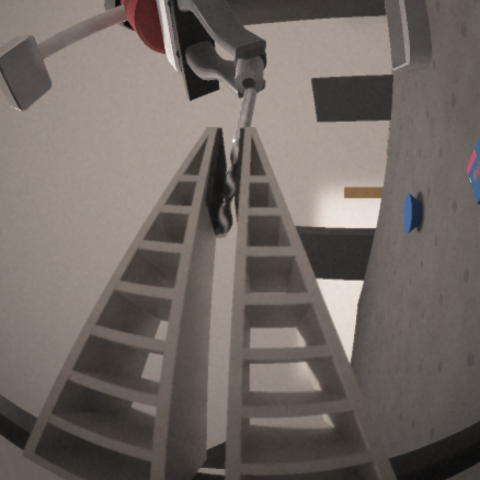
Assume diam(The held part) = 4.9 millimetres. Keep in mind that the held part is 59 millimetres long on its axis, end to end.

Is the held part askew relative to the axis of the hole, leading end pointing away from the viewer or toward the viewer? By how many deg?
4° toward

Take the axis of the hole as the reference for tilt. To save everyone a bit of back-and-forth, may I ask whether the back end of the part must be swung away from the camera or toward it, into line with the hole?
Toward

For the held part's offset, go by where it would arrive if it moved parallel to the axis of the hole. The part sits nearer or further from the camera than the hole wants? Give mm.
Further, 2 mm.

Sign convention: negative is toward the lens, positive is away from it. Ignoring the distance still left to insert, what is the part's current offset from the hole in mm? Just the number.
2

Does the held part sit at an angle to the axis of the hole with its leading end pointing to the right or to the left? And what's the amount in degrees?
6° right

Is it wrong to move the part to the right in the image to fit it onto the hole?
Yes

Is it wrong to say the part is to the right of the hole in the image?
No

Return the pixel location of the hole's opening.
(249, 83)

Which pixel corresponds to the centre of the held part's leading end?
(251, 92)

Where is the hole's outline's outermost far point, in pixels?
(248, 89)

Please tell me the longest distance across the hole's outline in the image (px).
14

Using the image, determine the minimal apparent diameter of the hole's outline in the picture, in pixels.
11

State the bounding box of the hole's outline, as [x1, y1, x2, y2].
[242, 77, 255, 89]

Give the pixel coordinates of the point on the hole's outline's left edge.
(242, 83)

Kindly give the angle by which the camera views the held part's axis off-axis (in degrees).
40

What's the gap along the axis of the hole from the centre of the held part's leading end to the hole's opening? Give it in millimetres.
3 mm

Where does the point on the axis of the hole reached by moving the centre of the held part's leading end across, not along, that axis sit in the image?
(248, 87)

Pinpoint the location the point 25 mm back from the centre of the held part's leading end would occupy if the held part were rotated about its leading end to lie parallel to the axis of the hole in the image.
(248, 136)

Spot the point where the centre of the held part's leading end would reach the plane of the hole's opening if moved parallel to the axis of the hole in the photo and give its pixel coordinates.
(251, 88)
